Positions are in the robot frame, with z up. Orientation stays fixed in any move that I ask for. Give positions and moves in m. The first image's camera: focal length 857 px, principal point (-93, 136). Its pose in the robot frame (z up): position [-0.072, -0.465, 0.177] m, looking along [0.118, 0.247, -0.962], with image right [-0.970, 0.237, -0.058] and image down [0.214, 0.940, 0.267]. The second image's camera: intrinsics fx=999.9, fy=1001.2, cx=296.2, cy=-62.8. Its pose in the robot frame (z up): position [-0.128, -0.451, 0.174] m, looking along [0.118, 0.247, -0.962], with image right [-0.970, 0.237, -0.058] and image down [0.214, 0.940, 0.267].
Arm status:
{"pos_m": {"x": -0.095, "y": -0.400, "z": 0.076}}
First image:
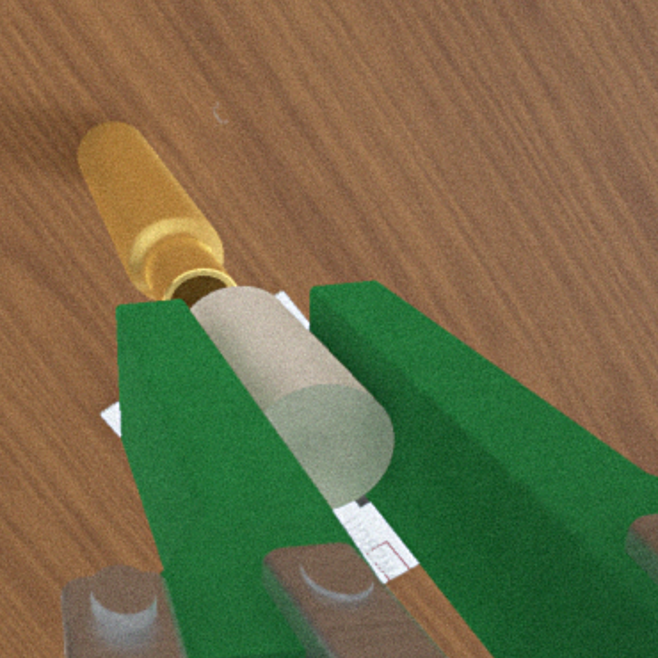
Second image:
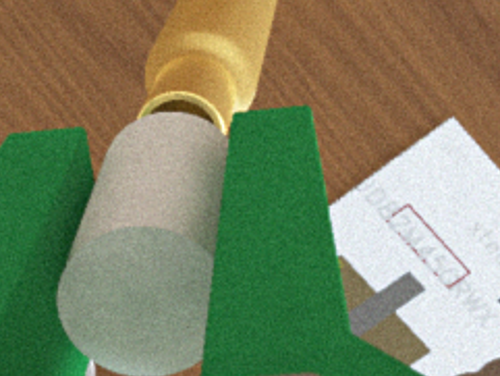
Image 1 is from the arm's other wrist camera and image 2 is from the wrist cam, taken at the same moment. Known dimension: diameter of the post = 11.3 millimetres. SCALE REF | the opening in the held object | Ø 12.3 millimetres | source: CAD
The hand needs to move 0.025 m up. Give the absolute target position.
{"x": -0.095, "y": -0.400, "z": 0.101}
